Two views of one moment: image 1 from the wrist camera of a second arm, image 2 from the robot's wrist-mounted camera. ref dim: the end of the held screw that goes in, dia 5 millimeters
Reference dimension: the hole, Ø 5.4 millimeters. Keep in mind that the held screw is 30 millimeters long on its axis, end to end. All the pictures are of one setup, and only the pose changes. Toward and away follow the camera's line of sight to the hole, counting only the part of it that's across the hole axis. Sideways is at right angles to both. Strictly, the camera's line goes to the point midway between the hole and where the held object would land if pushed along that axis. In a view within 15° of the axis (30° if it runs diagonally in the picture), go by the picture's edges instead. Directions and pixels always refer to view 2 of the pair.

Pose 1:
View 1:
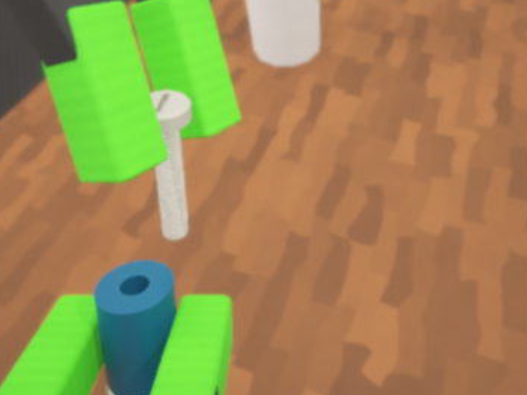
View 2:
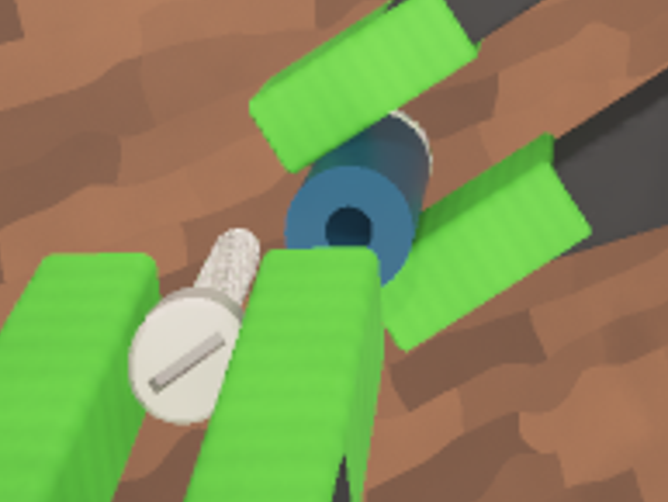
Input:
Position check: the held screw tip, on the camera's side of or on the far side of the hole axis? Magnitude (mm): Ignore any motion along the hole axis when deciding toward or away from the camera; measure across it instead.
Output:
5.2 mm to the far side
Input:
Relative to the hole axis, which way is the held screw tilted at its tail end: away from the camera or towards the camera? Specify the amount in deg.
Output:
10 degrees towards
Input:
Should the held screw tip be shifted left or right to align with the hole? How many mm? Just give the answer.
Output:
9.8 mm right
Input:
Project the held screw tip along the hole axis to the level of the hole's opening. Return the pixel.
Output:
(249,231)
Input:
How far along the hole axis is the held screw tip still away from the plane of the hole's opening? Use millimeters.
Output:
5.3 mm

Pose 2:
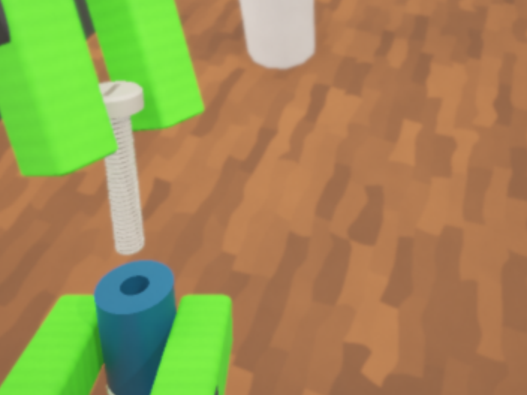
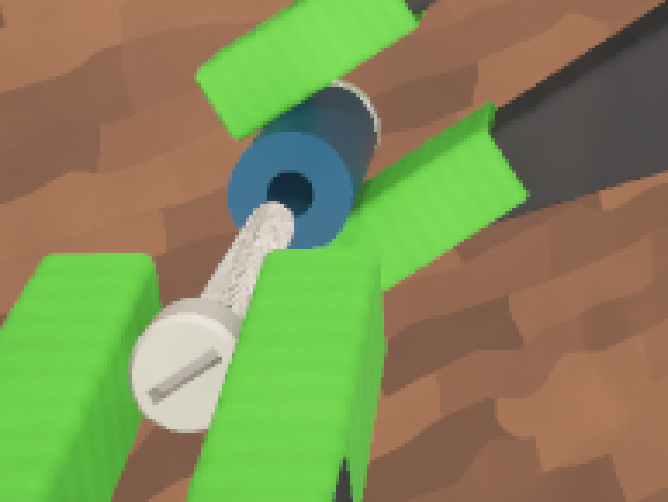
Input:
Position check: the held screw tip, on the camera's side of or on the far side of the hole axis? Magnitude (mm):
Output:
0.0 mm
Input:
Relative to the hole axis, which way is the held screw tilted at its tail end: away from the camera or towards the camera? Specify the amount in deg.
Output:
0 degrees
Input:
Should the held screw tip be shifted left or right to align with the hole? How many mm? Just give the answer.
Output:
0.0 mm
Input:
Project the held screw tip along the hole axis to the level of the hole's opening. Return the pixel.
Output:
(289,194)
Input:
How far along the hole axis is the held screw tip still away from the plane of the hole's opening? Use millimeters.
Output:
8.6 mm

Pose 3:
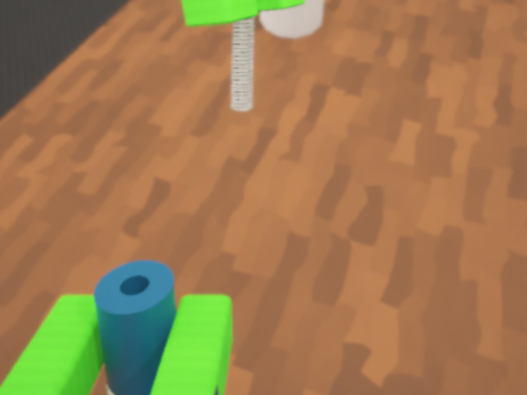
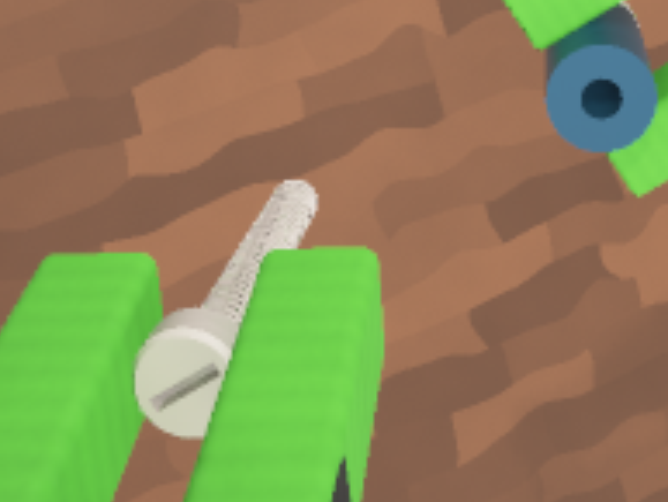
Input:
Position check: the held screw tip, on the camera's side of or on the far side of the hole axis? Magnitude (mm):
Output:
5.6 mm to the far side
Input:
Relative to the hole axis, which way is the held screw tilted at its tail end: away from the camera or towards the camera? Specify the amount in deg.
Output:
1 degree away
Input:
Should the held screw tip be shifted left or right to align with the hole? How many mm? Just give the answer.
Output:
33.8 mm right
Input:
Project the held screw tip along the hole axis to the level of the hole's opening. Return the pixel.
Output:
(336,105)
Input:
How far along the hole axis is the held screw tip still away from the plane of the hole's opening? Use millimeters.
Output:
24.5 mm
